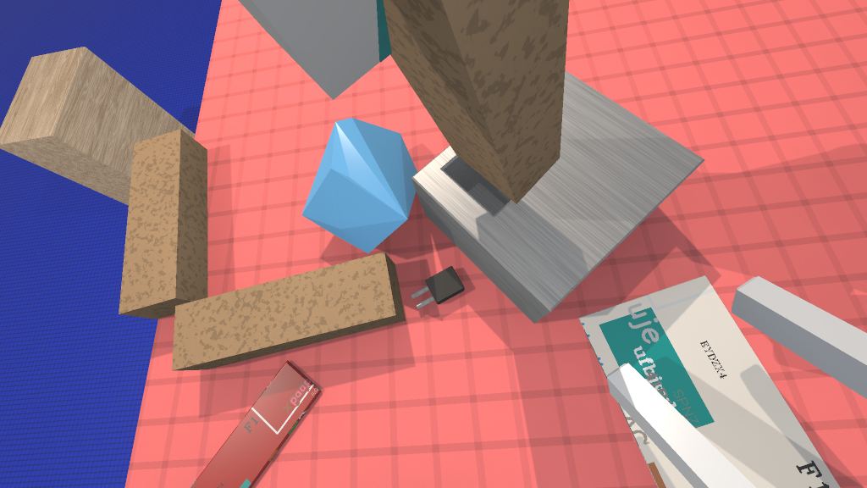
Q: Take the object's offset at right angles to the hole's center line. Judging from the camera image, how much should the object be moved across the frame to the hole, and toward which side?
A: 6.0 mm toward the left
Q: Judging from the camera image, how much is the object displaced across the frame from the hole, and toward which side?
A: 6.0 mm toward the right
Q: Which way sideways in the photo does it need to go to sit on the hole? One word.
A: left
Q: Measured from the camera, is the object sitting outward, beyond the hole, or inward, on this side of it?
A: Inward
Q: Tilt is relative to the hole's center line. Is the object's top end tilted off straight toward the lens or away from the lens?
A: Toward the lens, 11 degrees.
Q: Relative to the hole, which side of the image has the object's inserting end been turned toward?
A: Right
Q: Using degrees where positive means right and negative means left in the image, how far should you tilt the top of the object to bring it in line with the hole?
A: 10°
